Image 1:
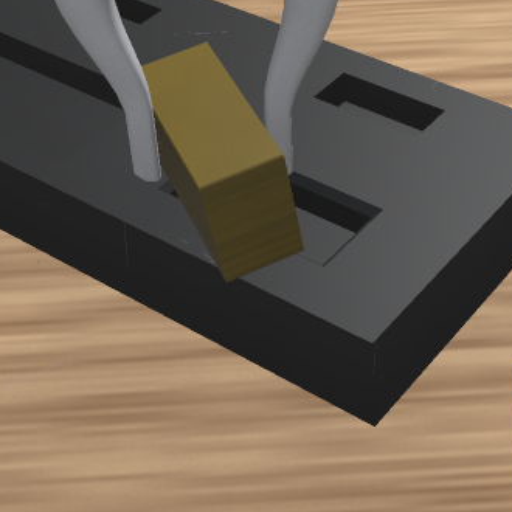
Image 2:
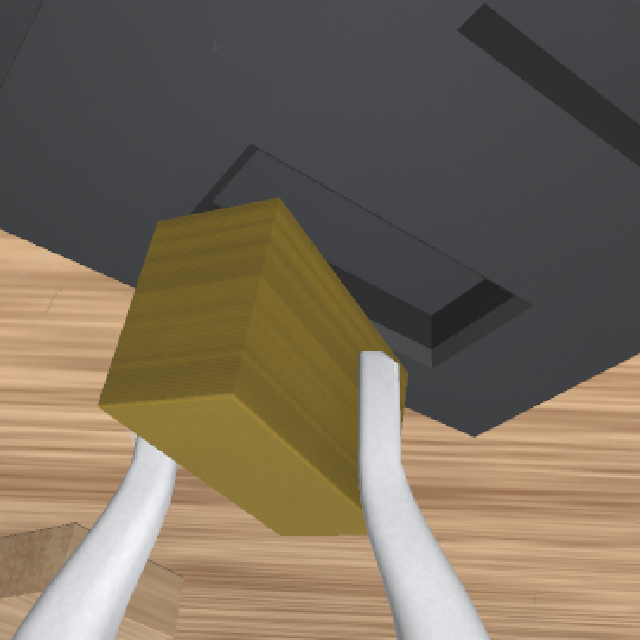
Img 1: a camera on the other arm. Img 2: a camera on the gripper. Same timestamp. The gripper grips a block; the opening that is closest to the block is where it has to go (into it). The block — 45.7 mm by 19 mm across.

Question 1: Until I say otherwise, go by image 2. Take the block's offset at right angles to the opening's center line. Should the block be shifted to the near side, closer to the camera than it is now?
Yes

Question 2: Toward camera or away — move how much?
5.6 mm toward the camera.

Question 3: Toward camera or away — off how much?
5.6 mm away from the camera.

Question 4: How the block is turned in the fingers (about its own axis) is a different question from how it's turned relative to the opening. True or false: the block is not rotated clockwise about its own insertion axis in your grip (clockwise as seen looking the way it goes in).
True

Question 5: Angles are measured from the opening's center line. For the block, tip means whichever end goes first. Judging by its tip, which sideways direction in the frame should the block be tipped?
Left

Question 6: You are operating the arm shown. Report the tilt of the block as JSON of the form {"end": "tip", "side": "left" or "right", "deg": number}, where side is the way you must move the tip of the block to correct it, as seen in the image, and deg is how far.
{"end": "tip", "side": "left", "deg": 4}

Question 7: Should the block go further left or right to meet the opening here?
right

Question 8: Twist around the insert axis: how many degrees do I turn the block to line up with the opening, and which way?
30°, counterclockwise

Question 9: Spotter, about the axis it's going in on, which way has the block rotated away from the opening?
Clockwise

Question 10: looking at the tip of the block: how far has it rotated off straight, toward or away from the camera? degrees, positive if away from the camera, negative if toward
-4°

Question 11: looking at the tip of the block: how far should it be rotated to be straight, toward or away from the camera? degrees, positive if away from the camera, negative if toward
+4°

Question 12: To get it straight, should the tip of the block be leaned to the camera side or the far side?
Lean it 4° to the far side.
